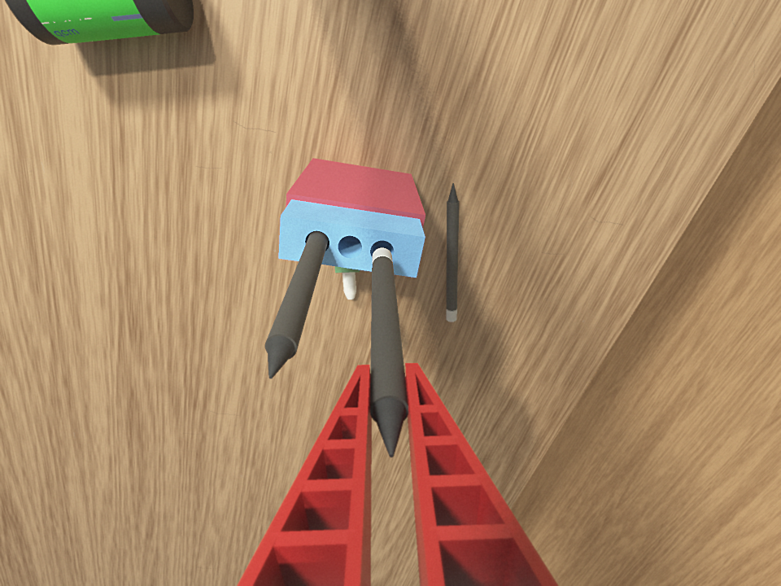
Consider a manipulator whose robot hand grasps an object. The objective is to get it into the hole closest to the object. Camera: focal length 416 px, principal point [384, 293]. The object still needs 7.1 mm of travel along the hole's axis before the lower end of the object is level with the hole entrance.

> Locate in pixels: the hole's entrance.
[382, 251]

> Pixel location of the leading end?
[382, 256]

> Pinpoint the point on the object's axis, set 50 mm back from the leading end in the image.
[384, 301]

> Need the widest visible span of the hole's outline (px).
24 px

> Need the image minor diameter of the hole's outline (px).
22 px

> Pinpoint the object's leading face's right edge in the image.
[390, 256]

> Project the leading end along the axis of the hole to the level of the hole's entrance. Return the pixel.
[381, 251]

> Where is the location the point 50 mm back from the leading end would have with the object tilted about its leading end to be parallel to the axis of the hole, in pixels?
[383, 306]

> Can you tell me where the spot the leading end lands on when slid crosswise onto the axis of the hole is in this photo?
[382, 257]

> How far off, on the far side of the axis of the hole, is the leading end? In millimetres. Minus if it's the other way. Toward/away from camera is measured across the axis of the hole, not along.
-0.2

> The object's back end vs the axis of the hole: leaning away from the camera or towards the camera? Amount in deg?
towards, 3 deg

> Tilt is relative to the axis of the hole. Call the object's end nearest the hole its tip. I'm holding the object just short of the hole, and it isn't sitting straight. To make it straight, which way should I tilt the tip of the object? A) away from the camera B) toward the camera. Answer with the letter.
B
